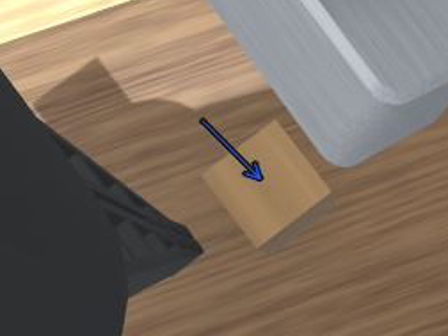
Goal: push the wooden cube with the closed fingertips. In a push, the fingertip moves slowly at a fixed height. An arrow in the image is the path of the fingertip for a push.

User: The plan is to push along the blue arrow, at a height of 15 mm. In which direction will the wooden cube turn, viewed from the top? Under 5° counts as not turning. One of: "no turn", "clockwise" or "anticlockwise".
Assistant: no turn
